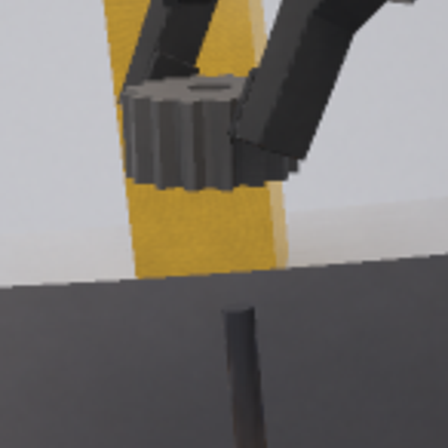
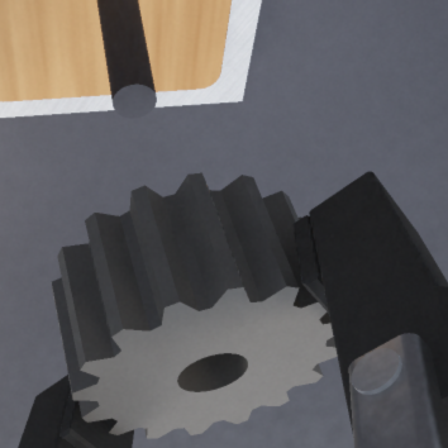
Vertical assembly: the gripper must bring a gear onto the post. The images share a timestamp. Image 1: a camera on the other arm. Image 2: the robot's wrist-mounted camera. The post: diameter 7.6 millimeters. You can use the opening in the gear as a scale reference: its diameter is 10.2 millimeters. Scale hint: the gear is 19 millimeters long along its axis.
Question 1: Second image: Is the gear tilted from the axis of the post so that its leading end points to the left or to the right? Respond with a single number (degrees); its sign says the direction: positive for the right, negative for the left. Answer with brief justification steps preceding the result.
Leading end at [180, 268]
10 mm back along its center line: [196, 321]
If it were straight, that would be at [190, 325]
The difference has a component of 6.5 px to the right
At about 6.87 px/mm, that's 6.5 / 6.87 = 0.9 mm
Its rear end leans asin(0.9 / 10) = 5° that way, so its leading end points to the left
So: -5
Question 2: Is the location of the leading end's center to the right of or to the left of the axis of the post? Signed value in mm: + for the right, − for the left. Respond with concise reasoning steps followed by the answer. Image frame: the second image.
Leading end at [180, 268], post at [134, 101]
Gap along the axis ≈ 32.7 mm
Pushed straight on, it lands at [151, 109]
Its miss has a component of 15.0 px to the right
Scale that way ≈ 5.85 px/mm
Offset = 15.0 / 5.85 = 2.6 mm
So: 2.6
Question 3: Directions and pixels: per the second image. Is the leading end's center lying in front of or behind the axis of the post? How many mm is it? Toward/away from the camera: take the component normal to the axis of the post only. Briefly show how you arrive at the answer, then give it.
The second image: leading end at [180, 268], post at [134, 101]
The first image: leading end at [212, 170], post at [237, 307]
Let g be the gap along the axis, d the offset away from the second image's camera, and s the offset to the right in the second image
s ≈ 2.6 mm
In the second image it looks 24.8 mm out along the axis: 0.71 g + 0.71 d - 0.01 s = 24.8
In the first image it looks -2.5 mm across the axis (right is positive): -1.0 d - 0.04 s = -2.5
Solving: g = 32.6 mm, d = 2.4 mm
So: behind, 2.4 mm
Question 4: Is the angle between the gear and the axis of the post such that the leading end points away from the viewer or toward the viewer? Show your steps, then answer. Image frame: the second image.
If it were straight, the gear would be seen about 58° from end-on
It's seen about 54° from end-on
Its rear end leans 58 - 54 = 4° toward the viewer, so its leading end points away from the viewer
So: away
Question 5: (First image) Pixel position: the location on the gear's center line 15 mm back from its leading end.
[210, 104]
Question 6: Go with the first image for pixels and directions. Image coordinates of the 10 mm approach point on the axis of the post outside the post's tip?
[233, 265]
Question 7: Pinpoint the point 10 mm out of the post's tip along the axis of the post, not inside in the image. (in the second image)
[142, 146]
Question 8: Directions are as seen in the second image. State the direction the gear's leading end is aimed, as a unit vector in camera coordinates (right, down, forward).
[-0.23, -0.83, 0.51]
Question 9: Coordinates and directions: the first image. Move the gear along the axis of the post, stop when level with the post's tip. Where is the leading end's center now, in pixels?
[227, 311]
